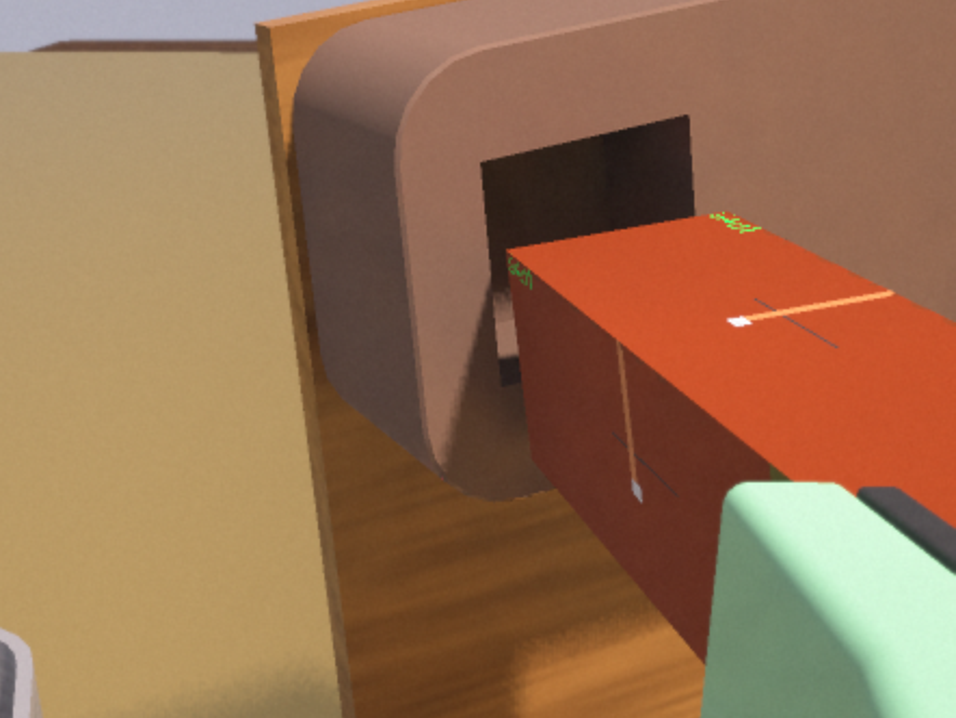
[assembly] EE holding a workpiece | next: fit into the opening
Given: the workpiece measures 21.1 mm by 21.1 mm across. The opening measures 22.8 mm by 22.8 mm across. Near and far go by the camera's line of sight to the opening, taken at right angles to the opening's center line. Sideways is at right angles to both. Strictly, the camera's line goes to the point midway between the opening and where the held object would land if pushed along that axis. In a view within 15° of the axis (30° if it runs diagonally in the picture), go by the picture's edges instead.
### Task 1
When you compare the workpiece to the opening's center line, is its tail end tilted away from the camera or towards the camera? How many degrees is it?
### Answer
Towards, 12 deg
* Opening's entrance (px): (595, 250)
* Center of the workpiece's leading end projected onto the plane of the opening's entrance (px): (597, 321)
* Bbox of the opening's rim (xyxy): [480, 113, 702, 387]
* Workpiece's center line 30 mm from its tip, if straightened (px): (872, 458)

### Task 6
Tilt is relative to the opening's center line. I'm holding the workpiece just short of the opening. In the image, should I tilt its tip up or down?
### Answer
Down

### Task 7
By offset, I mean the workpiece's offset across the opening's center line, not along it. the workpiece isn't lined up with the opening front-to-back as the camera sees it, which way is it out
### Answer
back, away from the camera

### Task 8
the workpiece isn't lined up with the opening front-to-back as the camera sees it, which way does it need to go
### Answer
forward, toward the camera
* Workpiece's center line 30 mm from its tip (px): (786, 461)
